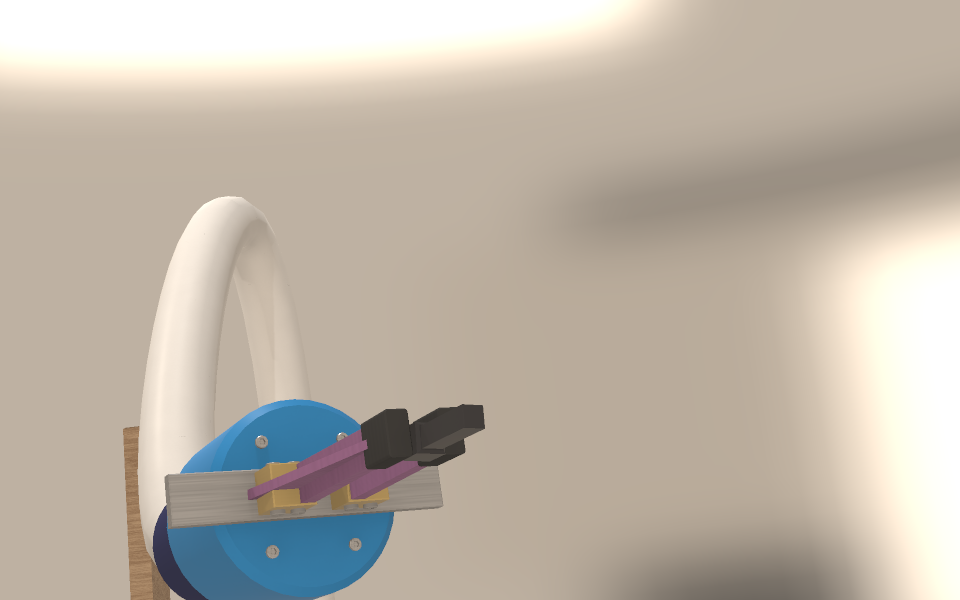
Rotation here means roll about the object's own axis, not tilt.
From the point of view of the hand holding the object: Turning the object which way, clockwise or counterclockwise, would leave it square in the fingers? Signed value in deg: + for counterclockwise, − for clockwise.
-4
